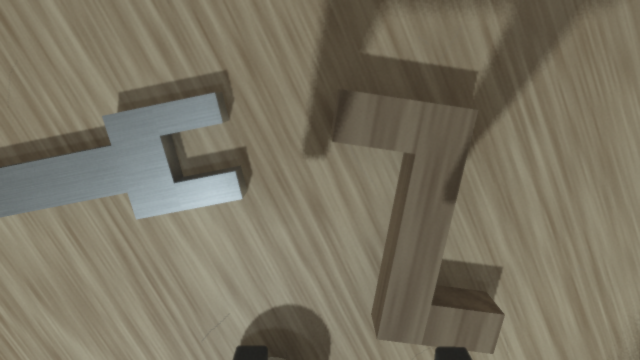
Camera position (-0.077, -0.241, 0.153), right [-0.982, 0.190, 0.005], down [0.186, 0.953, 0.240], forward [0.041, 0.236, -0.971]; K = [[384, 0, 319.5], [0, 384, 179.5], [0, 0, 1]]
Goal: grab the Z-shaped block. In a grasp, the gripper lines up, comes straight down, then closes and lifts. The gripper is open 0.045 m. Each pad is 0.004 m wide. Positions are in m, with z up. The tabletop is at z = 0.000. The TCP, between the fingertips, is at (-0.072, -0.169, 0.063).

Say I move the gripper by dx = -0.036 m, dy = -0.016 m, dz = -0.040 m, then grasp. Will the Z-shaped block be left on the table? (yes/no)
yes

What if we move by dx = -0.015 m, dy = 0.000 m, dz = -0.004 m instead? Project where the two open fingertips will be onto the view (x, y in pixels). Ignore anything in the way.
(323, 336) and (483, 337)

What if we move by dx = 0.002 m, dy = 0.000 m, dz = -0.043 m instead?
(276, 280) and (395, 281)
